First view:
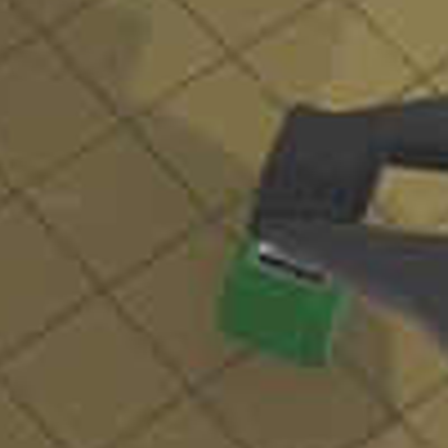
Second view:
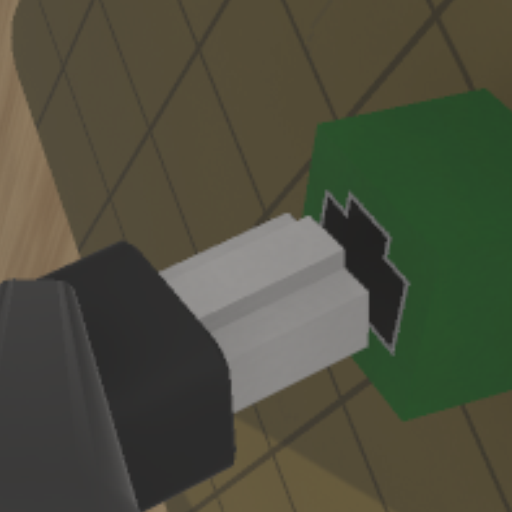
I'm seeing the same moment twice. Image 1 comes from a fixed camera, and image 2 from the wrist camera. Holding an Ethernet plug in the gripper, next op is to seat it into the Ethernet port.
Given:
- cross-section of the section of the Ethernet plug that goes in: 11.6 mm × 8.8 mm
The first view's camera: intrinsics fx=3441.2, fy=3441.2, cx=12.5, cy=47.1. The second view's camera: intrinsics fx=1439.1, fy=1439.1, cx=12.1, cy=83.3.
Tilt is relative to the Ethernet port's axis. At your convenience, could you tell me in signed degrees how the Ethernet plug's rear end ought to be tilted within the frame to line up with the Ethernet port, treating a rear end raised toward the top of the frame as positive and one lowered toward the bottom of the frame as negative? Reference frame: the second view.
+11°
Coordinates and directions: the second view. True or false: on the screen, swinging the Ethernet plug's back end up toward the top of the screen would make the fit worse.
False
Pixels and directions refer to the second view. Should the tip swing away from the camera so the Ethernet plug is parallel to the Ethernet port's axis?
yes
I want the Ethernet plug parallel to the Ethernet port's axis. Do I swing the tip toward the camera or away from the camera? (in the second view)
away
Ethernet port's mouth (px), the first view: (296, 256)
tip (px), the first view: (297, 247)
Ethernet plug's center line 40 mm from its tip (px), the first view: (325, 161)
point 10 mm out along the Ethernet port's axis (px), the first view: (301, 225)
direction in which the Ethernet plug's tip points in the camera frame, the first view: [-0.04, 0.39, 0.92]
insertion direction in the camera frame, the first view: [-0.02, 0.56, 0.83]
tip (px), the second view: (329, 276)
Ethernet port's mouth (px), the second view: (359, 270)
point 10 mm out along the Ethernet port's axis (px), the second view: (257, 295)
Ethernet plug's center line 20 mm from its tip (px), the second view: (129, 373)
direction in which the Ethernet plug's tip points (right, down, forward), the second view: [0.89, -0.37, 0.27]
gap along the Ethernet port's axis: 2.9 mm
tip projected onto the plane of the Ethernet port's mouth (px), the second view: (358, 269)
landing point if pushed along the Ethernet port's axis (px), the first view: (295, 256)
